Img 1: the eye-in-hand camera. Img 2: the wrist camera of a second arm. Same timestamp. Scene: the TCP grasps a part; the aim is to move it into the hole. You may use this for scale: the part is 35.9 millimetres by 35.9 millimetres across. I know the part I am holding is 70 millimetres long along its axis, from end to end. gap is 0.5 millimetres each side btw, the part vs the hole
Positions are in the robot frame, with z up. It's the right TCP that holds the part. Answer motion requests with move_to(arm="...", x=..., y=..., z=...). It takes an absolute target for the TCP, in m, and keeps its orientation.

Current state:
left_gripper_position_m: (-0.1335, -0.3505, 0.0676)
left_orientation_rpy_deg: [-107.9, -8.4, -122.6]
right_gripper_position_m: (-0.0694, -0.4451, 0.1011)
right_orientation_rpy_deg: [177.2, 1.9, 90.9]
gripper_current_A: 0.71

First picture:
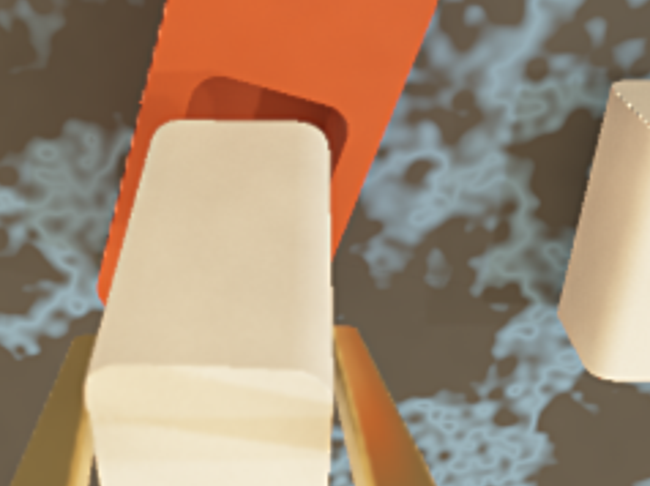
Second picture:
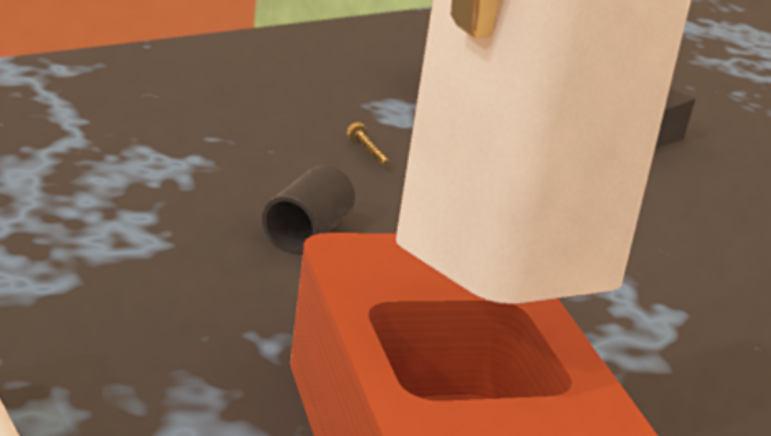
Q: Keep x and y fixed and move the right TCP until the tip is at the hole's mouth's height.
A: move_to(arm="right", x=-0.0694, y=-0.4451, z=0.0801)
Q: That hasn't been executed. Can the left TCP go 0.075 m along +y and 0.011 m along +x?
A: move_to(arm="left", x=-0.1225, y=-0.2755, z=0.0676)
